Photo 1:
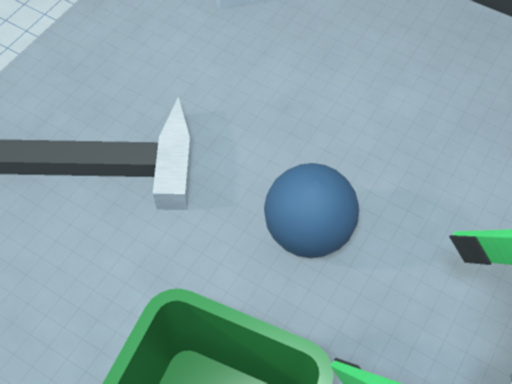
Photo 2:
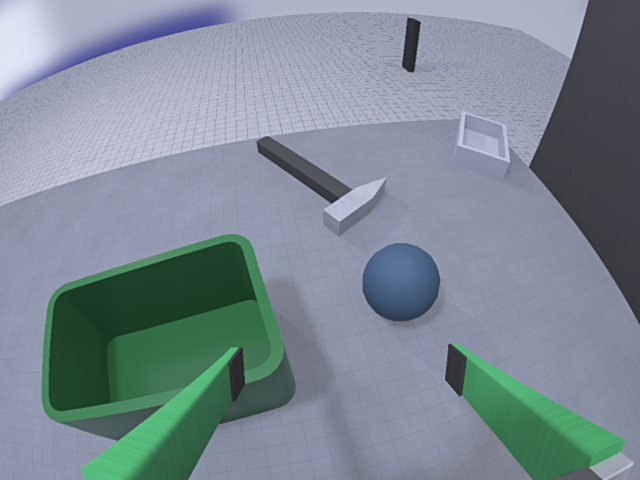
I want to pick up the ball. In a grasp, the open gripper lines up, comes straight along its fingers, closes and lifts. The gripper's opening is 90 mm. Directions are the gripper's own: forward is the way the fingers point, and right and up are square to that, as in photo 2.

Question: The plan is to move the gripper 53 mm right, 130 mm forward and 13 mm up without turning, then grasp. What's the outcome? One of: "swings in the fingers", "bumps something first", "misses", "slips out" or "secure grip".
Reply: secure grip

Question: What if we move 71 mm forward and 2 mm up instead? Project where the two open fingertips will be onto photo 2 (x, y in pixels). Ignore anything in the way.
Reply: [269, 321] and [408, 320]

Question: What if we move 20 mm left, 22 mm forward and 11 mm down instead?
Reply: [218, 365] and [392, 368]

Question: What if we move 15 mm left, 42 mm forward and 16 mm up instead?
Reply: [233, 309] and [395, 309]

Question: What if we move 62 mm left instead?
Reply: [125, 352] and [306, 367]

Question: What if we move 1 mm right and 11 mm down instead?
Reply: [248, 388] and [445, 384]

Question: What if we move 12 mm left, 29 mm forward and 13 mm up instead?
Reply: [234, 319] and [407, 319]

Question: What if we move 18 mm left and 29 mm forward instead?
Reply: [224, 344] and [394, 345]
